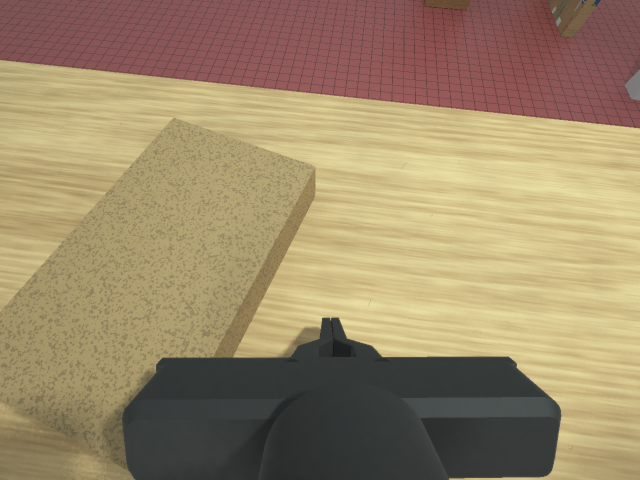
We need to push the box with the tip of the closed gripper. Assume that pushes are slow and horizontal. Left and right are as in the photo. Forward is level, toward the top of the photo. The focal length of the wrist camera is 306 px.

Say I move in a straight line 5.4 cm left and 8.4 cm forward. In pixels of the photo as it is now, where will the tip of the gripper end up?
(247, 198)

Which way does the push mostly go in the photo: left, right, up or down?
up

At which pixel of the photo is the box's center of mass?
(175, 262)

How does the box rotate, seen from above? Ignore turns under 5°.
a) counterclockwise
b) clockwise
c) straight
a
